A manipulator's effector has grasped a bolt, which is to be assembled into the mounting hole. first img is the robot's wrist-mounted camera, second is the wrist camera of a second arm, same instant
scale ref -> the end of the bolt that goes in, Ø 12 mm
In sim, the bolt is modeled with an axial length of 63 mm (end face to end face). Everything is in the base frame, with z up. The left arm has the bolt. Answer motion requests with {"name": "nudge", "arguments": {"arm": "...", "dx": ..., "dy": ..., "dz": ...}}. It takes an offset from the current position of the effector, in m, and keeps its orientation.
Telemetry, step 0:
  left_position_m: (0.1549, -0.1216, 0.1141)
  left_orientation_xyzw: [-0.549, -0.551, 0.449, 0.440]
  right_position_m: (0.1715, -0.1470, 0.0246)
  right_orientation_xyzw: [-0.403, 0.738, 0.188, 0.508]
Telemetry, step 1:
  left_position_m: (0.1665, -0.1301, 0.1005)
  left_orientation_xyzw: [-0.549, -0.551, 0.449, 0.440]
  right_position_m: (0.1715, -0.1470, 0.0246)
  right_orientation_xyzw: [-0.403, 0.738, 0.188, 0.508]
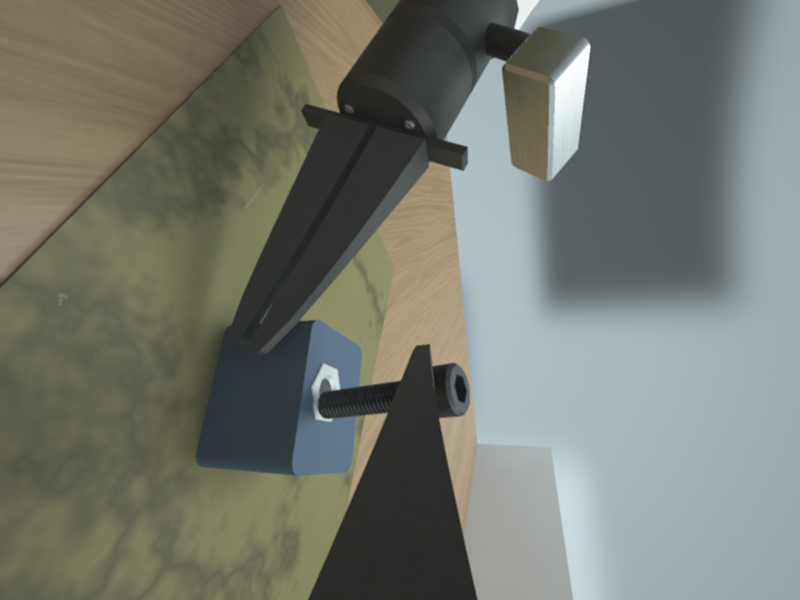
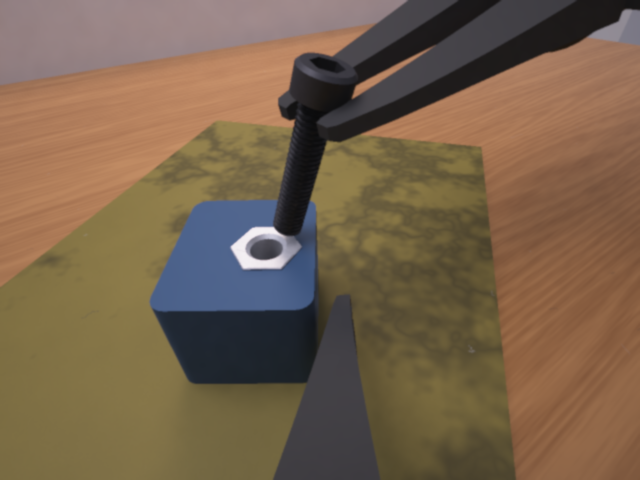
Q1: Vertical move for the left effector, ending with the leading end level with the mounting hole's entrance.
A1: {"name": "nudge", "arguments": {"arm": "left", "dx": 0.0000, "dy": 0.0000, "dz": -0.0046}}

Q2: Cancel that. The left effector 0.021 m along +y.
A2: {"name": "nudge", "arguments": {"arm": "left", "dx": 0.0000, "dy": 0.0210, "dz": 0.0000}}

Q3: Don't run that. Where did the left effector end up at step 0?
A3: (0.1549, -0.1216, 0.1141)
